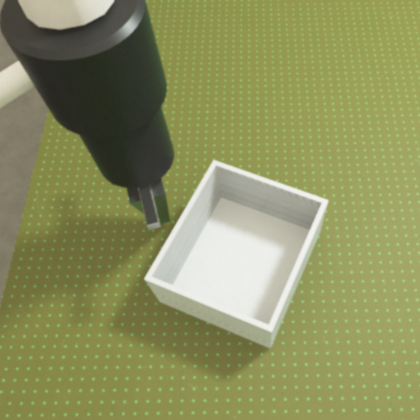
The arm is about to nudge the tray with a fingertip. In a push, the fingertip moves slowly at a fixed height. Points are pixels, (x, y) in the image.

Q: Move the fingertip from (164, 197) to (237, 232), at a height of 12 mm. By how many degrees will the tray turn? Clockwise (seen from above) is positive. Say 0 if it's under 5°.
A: 17
